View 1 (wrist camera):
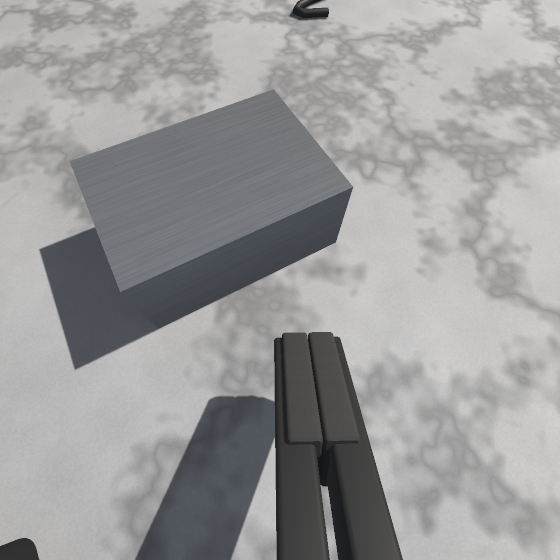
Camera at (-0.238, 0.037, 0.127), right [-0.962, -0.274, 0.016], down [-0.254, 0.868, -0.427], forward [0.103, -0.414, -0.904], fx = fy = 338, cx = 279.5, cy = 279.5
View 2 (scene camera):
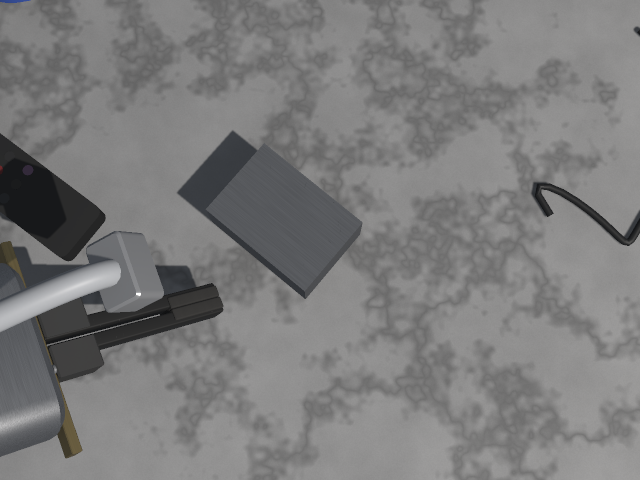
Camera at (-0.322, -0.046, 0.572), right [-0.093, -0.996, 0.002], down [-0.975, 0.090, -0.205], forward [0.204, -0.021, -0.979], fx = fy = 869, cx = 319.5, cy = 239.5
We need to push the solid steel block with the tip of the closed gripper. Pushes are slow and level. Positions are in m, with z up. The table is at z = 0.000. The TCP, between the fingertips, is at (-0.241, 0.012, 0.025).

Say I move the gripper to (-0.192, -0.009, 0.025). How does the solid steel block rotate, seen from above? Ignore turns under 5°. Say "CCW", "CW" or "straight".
CW

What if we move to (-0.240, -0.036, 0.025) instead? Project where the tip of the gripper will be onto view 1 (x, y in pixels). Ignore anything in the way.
(336, 224)
